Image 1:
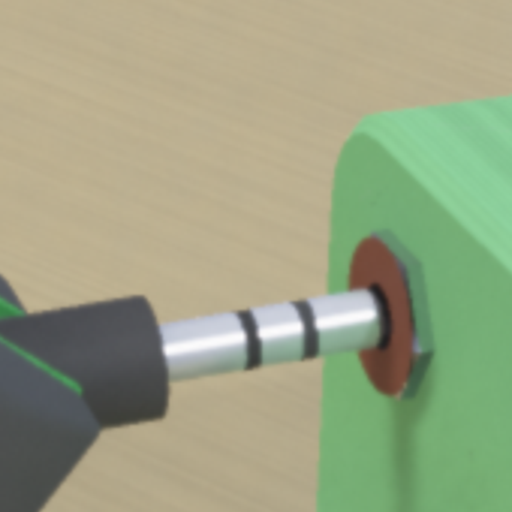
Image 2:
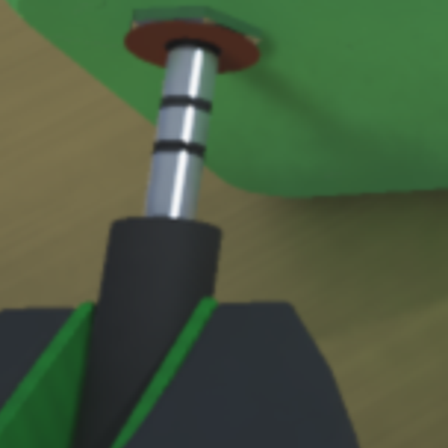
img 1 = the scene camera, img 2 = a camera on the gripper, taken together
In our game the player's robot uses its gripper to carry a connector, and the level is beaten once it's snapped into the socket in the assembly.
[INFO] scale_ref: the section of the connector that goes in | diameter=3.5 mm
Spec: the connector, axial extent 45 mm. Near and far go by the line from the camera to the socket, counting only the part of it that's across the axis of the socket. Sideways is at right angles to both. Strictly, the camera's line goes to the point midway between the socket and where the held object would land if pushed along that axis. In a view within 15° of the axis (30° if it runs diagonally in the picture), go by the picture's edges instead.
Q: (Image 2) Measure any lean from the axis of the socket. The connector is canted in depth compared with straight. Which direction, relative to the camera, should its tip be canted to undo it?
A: Away from the camera
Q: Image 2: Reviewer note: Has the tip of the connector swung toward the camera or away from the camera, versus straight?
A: The tip has swung 4° toward the camera.
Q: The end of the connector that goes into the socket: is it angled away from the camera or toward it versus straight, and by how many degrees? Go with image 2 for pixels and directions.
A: Toward the camera, 4°
